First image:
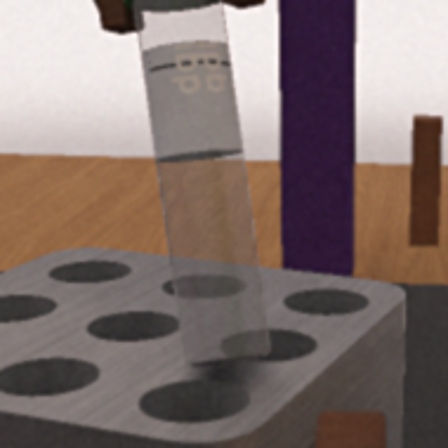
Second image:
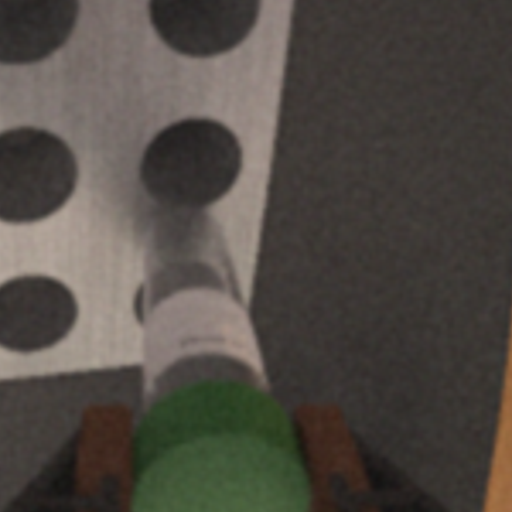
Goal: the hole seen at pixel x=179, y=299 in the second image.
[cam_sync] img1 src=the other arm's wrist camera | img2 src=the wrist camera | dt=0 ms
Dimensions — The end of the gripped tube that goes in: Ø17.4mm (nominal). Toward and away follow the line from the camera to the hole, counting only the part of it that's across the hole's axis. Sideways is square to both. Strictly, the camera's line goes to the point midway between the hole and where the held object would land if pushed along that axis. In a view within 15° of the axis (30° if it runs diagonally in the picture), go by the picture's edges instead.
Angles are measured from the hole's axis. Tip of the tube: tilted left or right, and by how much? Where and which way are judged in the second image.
Right by 6.8°

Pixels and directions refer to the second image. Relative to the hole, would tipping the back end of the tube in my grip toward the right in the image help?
Yes

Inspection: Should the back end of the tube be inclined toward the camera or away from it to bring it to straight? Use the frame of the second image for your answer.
The back end should be inclined 15.7° away from the camera.

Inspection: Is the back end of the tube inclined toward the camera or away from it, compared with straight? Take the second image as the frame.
The back end is inclined 15.7° toward the camera.

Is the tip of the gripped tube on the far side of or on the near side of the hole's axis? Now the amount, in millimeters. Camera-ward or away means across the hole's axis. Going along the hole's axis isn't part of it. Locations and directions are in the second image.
Near side, 15 mm

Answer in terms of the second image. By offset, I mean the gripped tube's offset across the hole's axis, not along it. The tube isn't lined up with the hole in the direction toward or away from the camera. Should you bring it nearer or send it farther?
Farther

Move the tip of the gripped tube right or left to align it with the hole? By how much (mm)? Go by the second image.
Left, 6 mm

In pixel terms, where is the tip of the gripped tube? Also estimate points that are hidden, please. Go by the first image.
[228, 360]

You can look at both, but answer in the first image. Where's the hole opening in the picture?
[194, 400]

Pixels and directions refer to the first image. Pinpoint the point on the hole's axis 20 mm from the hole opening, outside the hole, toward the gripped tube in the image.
[190, 300]

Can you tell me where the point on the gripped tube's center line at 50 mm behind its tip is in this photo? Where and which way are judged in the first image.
[193, 110]

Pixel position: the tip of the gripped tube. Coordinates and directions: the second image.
[184, 245]

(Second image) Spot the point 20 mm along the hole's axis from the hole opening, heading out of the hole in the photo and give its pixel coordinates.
[204, 358]

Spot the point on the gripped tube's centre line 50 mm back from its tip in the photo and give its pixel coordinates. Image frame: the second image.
[202, 365]

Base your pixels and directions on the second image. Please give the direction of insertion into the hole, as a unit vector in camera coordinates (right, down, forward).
[-0.21, -0.66, 0.72]

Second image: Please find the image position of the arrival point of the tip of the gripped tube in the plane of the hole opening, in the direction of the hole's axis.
[181, 239]

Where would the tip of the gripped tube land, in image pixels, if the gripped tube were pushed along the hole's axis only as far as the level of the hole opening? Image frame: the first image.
[228, 371]

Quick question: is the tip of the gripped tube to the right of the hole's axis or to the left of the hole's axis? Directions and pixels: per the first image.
Right

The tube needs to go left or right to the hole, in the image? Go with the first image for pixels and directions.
Left

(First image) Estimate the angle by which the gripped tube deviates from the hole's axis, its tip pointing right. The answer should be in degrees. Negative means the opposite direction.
5.7
